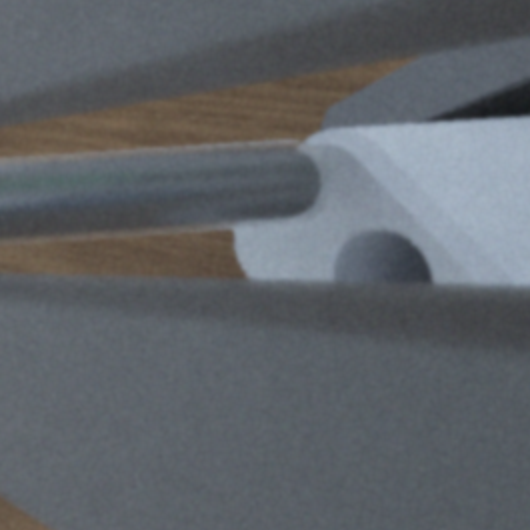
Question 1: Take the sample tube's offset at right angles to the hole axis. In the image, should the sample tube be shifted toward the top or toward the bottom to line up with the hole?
Toward the bottom

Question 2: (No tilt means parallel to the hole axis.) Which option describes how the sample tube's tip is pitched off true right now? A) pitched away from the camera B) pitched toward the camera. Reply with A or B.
B

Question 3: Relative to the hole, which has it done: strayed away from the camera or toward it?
away
